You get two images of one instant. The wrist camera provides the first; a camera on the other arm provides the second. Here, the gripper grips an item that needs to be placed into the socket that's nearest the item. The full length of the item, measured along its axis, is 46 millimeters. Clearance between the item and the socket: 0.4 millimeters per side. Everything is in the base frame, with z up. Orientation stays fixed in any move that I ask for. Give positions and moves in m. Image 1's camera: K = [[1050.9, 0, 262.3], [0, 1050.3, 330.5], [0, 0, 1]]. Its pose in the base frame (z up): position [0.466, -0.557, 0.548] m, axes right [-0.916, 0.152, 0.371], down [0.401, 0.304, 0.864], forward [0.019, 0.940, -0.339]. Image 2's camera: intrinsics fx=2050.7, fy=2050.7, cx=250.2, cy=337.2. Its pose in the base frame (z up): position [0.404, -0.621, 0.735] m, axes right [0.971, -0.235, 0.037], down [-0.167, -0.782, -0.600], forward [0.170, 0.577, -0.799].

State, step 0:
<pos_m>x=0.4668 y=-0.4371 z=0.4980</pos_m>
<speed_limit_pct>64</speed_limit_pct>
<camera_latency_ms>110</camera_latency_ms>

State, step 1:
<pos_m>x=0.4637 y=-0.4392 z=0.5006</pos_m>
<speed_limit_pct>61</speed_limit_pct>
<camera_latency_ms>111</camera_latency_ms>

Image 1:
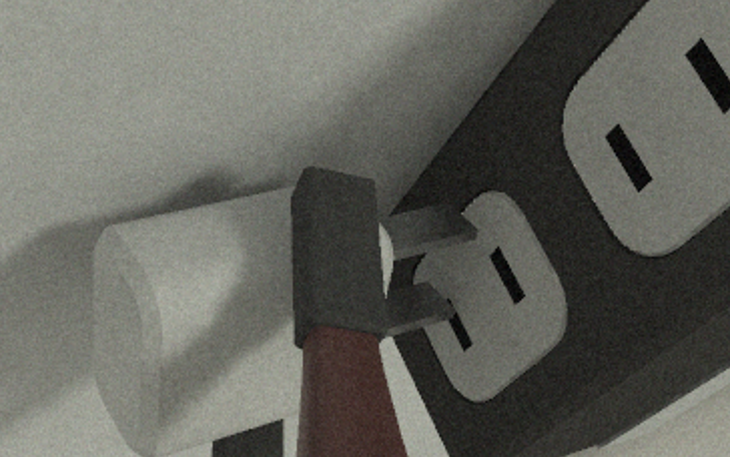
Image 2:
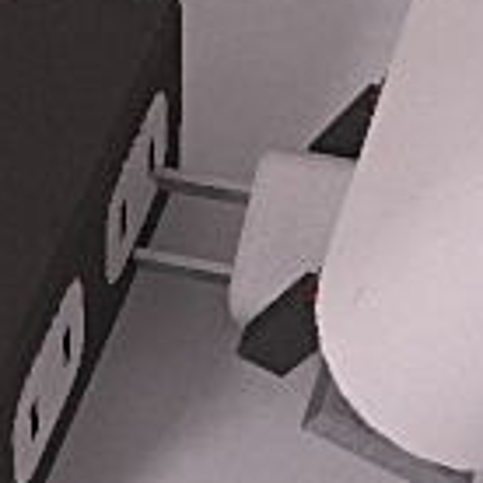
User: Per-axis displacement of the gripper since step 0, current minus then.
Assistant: x=-0.0031 y=-0.0021 z=0.0026
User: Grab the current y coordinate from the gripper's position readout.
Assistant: -0.4392 m
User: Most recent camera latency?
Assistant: 111 ms
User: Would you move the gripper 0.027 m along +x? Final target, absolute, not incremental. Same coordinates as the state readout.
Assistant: x=0.4907 y=-0.4392 z=0.5006
